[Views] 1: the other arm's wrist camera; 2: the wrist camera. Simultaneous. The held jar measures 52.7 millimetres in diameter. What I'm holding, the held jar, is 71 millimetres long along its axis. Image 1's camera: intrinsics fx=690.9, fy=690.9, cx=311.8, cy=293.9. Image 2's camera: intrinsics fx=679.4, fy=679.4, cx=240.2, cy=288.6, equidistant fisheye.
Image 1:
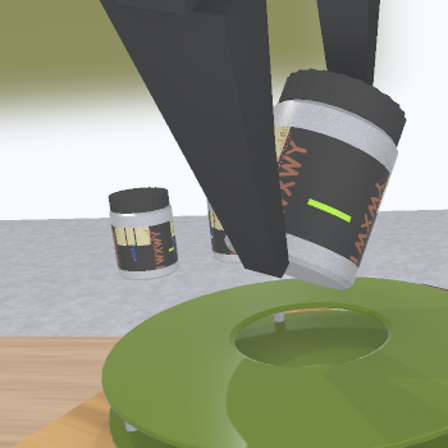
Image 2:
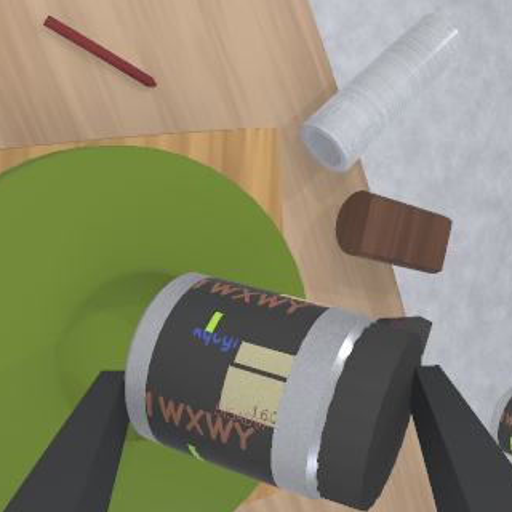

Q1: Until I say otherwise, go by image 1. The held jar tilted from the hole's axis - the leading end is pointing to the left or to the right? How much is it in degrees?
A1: 23° left

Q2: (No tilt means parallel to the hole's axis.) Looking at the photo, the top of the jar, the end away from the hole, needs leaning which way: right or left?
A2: left

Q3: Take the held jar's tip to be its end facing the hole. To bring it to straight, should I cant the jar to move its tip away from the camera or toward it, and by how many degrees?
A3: Tip away from the camera, 25°

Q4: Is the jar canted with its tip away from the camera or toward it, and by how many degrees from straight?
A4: Tip toward the camera, 25°

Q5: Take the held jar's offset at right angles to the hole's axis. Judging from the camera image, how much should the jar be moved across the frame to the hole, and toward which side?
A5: 7.9 mm toward the right

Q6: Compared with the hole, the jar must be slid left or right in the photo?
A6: Right

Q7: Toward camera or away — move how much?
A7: 4.1 mm toward the camera.

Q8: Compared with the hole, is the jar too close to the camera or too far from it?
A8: Too far
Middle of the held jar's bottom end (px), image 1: (286, 268)
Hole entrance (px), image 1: (311, 331)
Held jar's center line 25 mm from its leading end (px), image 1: (308, 208)
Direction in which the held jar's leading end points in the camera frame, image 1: [-0.33, 0.94, -0.09]
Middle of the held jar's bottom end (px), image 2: (172, 355)
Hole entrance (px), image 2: (145, 360)
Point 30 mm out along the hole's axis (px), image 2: (181, 387)
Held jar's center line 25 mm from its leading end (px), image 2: (244, 378)
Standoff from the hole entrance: 25.4 mm
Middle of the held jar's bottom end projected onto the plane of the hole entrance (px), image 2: (141, 335)
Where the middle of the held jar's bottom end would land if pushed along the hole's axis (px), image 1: (291, 328)
